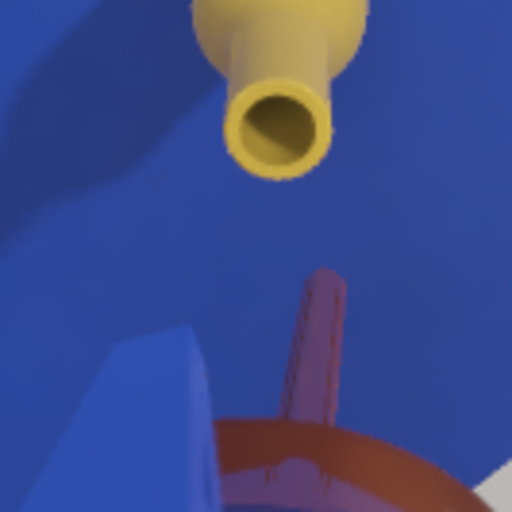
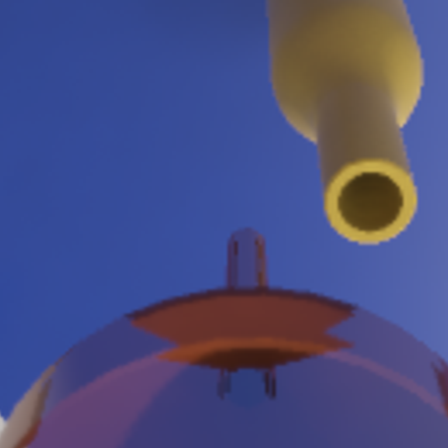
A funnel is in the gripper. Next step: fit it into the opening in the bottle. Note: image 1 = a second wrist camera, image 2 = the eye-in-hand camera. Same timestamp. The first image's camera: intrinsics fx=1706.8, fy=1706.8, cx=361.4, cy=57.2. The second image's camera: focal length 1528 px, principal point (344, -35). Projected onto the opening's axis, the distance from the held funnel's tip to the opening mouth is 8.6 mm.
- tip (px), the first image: (324, 287)
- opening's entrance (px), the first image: (277, 130)
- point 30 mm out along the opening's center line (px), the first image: (276, 234)
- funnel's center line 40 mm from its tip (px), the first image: (297, 479)
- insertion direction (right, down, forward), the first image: [-0.04, -0.31, 0.95]
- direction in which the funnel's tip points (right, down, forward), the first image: [0.04, -0.33, 0.94]
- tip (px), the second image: (246, 245)
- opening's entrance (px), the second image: (370, 202)
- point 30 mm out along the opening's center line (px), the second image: (390, 311)
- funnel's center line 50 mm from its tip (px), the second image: (247, 434)
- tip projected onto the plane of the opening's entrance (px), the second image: (246, 216)
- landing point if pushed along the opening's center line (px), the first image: (323, 256)
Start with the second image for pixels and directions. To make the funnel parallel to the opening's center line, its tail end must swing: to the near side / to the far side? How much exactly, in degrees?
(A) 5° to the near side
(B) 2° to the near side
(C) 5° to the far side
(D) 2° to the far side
C
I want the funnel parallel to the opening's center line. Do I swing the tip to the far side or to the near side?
near side
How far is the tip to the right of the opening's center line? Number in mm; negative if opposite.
-17
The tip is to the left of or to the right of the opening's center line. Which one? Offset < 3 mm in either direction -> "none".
left
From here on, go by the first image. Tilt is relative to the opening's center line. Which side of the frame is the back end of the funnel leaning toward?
Left
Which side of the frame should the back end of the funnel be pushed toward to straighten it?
Right
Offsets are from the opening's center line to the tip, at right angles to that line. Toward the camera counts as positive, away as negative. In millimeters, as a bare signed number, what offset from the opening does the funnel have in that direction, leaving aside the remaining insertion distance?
-16
